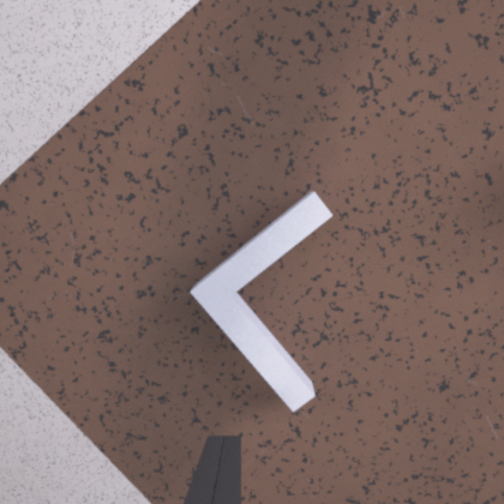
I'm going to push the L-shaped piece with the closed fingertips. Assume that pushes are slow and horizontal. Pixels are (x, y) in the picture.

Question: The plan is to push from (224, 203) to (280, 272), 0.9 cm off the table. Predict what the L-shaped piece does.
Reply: It slides, and turns clockwise by about 20° (seen from above).
